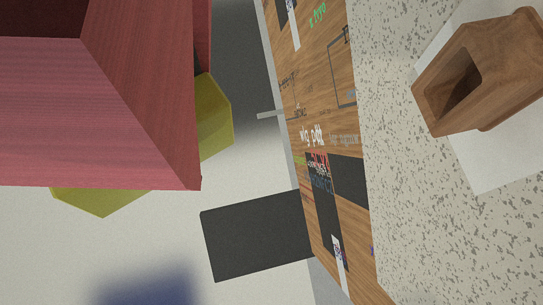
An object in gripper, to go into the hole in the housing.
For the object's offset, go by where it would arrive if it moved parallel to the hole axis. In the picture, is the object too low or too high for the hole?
It's too high in the picture.
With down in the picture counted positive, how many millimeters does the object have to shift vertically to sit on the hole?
7.7 mm
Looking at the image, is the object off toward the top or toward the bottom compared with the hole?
It's off toward the top of the image.
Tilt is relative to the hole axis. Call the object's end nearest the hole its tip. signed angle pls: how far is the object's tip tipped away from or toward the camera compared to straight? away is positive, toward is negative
+9.1°
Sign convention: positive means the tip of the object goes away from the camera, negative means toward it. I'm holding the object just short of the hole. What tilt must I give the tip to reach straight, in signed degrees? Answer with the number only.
-9.1
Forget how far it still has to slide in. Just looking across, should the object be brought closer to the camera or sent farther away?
farther away
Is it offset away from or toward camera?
Toward
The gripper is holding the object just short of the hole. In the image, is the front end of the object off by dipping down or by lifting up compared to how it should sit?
up
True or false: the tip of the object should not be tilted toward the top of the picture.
True
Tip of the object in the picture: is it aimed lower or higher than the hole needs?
higher
